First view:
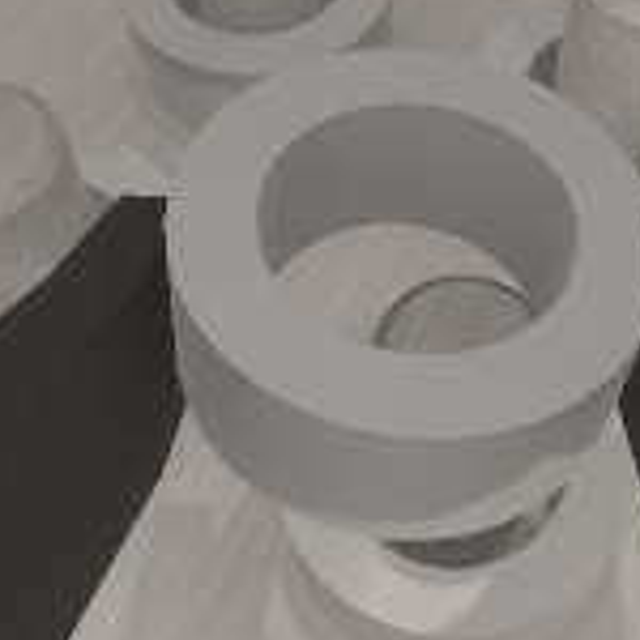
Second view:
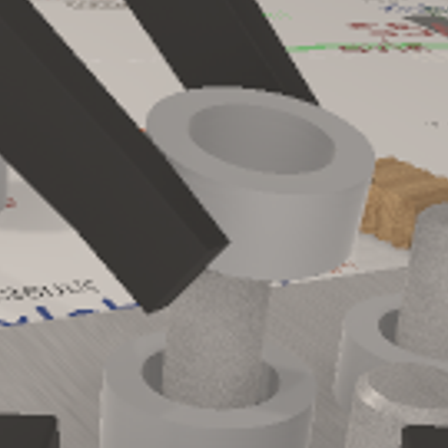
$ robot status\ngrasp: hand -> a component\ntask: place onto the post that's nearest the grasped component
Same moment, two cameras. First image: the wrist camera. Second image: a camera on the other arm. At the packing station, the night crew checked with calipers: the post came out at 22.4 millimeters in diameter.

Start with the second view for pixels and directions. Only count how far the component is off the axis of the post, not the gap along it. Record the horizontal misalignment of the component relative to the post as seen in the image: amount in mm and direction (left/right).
4.0 mm right
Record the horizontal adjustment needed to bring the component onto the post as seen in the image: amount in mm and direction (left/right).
4.0 mm left
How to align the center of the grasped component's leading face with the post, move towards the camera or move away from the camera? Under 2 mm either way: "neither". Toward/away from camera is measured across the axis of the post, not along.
towards
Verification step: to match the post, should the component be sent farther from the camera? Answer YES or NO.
NO
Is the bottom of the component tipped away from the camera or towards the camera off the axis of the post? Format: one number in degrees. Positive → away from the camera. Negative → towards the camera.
8.1
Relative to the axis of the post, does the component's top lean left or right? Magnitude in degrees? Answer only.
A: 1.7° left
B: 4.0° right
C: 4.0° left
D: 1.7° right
B
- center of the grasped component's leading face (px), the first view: [400, 334]
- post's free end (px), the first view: [465, 350]
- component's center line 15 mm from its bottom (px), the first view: [413, 253]
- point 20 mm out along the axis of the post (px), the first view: [476, 264]
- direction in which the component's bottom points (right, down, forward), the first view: [-0.11, 0.64, 0.76]
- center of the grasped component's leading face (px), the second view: [245, 221]
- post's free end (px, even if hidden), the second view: [224, 247]
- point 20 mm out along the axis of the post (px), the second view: [233, 160]
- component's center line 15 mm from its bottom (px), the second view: [257, 161]
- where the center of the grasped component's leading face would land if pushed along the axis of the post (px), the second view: [243, 238]
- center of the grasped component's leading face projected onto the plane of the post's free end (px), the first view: [399, 350]
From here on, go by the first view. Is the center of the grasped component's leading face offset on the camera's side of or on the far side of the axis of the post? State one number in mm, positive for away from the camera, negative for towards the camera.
-0.6
